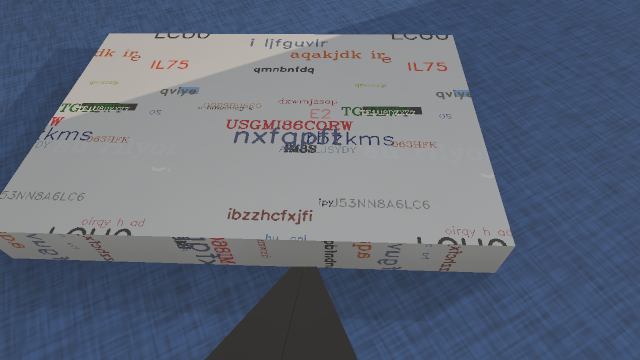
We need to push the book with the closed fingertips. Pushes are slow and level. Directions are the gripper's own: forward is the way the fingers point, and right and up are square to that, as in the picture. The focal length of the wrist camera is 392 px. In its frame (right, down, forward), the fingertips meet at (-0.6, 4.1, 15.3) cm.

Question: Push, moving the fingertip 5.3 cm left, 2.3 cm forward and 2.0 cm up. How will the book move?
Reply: It slides, and turns clockwise by about 10° (seen from above).

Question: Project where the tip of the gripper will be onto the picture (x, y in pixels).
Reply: (187, 218)
